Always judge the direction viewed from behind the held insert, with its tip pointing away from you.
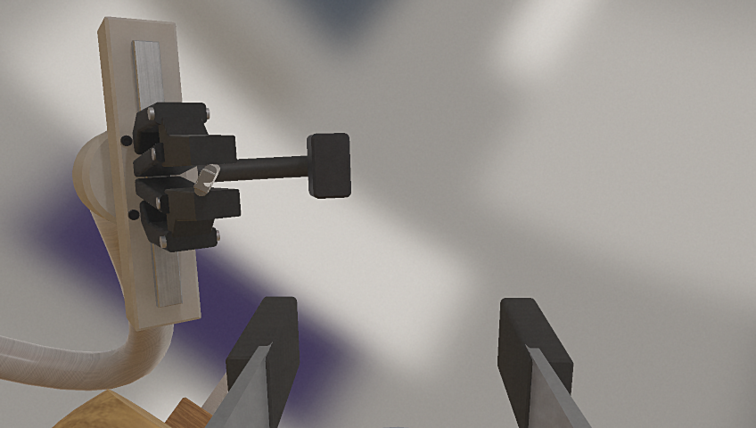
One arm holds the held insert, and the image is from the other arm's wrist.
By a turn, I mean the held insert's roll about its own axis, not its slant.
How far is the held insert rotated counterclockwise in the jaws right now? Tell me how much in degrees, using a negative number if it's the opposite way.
28.9
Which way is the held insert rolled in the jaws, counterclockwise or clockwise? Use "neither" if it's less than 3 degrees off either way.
counterclockwise
